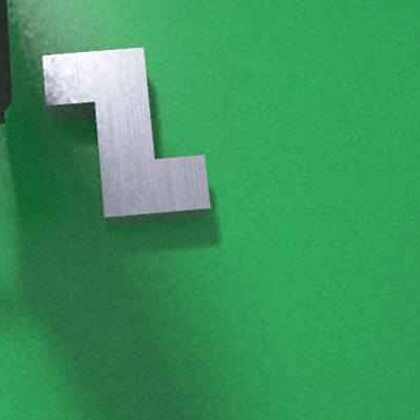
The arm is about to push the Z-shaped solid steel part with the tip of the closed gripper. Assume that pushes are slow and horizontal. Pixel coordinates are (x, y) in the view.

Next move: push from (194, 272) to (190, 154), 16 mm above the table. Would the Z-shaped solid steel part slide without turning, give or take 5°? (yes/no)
no
